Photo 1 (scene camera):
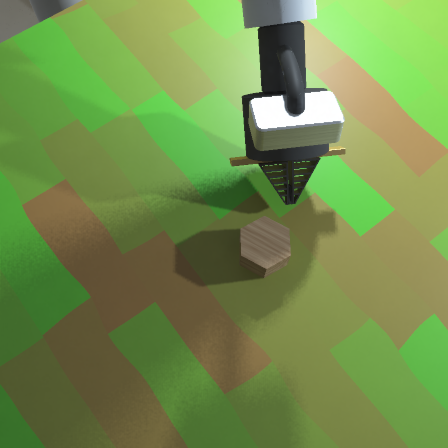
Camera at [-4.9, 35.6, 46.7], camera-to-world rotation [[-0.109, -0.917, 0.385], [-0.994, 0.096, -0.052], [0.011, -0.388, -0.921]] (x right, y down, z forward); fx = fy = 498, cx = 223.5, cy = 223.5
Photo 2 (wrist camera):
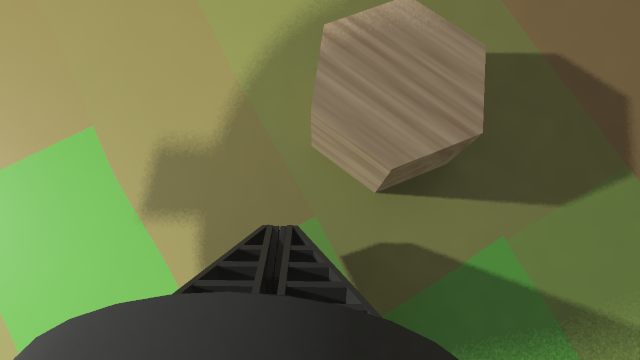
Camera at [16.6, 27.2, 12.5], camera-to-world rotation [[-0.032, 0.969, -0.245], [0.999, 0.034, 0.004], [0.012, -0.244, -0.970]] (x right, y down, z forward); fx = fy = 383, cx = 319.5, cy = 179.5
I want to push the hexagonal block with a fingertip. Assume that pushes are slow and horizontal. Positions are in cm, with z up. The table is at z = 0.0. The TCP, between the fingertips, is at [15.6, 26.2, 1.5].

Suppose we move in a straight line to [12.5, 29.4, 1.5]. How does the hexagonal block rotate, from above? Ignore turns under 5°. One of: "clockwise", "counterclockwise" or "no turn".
counterclockwise

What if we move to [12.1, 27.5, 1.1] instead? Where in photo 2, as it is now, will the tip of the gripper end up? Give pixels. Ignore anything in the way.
[329, 129]

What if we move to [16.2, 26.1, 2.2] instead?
[273, 259]
